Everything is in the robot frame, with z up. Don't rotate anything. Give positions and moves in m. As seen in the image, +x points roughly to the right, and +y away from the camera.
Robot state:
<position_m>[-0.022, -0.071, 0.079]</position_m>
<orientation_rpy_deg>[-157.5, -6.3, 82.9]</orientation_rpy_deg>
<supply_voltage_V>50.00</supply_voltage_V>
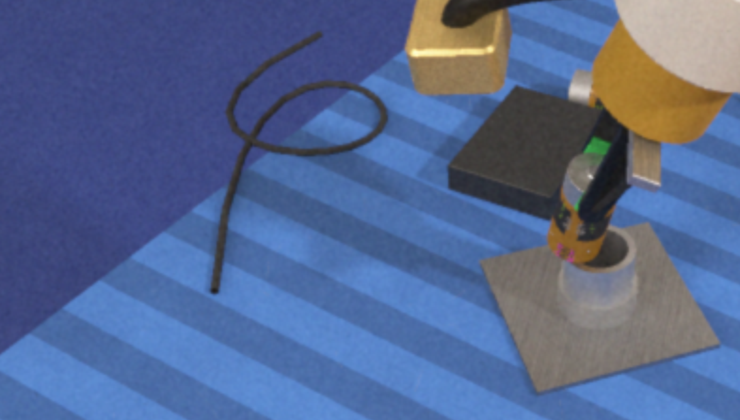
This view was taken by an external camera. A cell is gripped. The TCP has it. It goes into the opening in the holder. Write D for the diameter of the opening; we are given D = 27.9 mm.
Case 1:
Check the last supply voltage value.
50.00 V
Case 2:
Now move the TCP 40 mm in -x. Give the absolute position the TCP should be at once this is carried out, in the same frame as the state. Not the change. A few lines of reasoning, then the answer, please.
Now at [-0.022, -0.071, 0.079]
Move by [-0.040, 0.000, 0.000]
x: -0.022 - 0.040 = -0.062
y: -0.071 + 0.000 = -0.071
z: 0.079 + 0.000 = 0.079
=> [-0.062, -0.071, 0.079]
